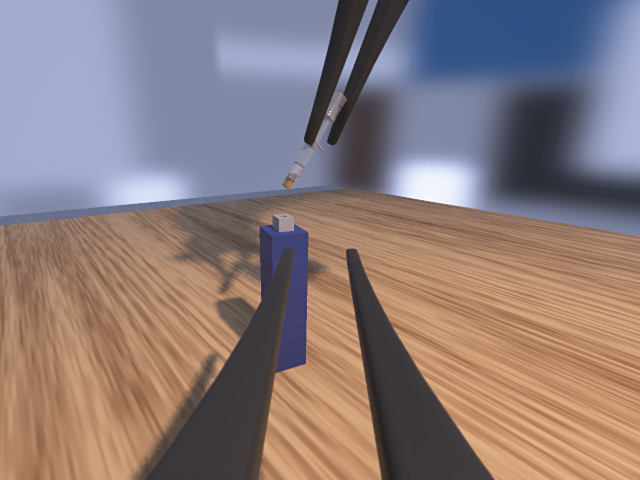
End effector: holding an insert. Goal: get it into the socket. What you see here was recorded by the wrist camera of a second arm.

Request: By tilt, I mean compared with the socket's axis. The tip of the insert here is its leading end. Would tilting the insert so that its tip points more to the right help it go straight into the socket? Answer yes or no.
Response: yes

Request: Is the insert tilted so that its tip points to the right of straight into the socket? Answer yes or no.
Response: no

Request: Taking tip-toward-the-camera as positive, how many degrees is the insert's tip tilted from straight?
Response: 15 degrees

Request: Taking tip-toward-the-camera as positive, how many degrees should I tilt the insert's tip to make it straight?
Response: -15 degrees

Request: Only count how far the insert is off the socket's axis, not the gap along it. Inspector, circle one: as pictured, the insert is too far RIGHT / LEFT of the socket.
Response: Right
